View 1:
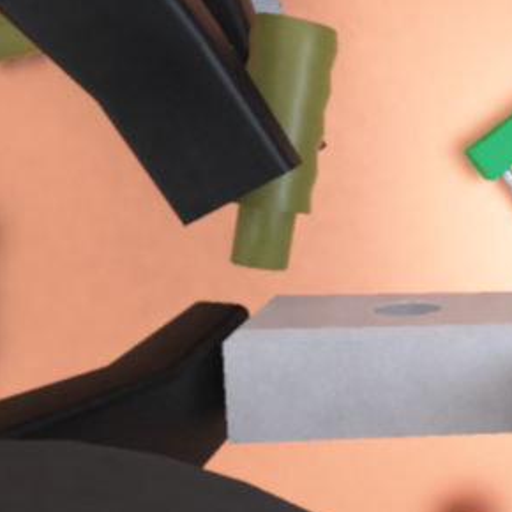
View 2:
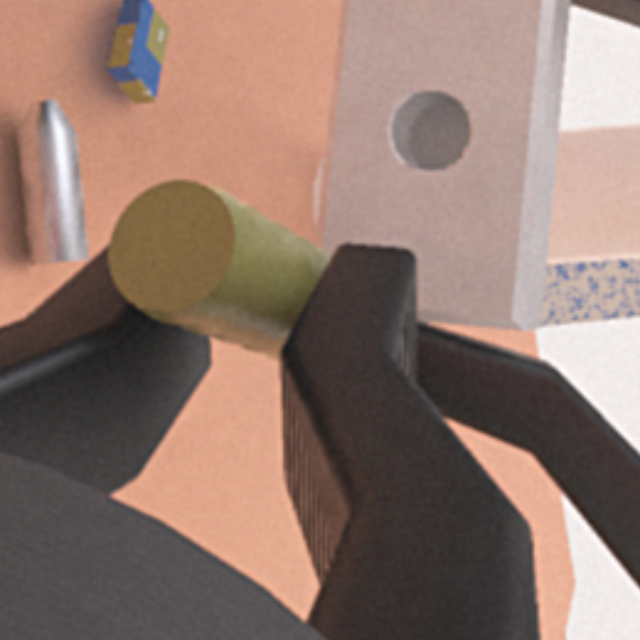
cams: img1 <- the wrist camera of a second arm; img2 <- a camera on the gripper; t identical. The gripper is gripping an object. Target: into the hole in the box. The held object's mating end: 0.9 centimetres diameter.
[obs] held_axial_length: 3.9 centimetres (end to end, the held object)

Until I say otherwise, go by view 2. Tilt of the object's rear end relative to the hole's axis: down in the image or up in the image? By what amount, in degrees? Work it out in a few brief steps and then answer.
Tip at (325, 316)
30 mm back along its center line: (216, 265)
If it were straight, that would be at (231, 322)
The difference has a component of 51.4 px up in the image
At about 10.27 px/mm, that's 51.4 / 10.27 = 5.0 mm
Its rear end leans asin(5.0 / 30) = 10° that way, so its tip points down in the image
Final answer: Up, 10 degrees

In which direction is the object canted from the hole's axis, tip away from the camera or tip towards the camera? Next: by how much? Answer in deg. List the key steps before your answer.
If it were straight, the object would be seen about 18° from end-on
It's seen about 23° from end-on
Its rear end leans 23 - 18 = 5° away from the camera, so its tip points towards the camera
Final answer: Towards, 5 degrees

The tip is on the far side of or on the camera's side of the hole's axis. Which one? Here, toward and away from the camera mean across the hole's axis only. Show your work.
View 2: tip at (325, 316), hole at (430, 130)
View 1: tip at (258, 266), hole at (408, 307)
Let g be the gap along the axis, d the offset away from view 2's camera, and s the offset downward in view 2
s ≈ 25.0 mm
In view 2 it looks 0.2 mm out along the axis: 0.26 g + 0.92 d - 0.28 s = 0.2
In view 1 it looks 7.6 mm out along the axis: 0.98 g + 0.2 d + 0.04 s = 7.6
Solving: g = 5.5 mm, d = 6.3 mm
Final answer: Far side

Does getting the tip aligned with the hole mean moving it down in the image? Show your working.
Tip at (325, 316), hole at (430, 130)
Gap along the axis ≈ 5.4 mm
Pushed straight in, it lands at (339, 315)
Its miss has a component of 200.2 px down in the image
Scale that way ≈ 8.01 px/mm
Offset = 200.2 / 8.01 = 25.0 mm
Final answer: No
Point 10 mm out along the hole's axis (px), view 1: (406, 244)
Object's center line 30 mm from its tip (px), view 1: (288, 81)
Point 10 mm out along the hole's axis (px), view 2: (410, 119)
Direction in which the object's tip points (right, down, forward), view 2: [0.17, 0.28, 0.94]
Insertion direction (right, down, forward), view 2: [0.11, 0.11, 0.99]
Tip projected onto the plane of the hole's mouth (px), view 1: (260, 299)

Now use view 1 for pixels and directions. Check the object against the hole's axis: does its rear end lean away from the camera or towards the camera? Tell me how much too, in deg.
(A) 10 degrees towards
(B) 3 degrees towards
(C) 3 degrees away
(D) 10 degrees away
C

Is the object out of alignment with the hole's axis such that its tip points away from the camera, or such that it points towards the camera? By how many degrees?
Towards, 3 degrees

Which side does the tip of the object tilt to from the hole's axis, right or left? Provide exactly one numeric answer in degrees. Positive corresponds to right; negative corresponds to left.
-11

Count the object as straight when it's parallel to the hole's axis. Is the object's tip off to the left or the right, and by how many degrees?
The left, 11°
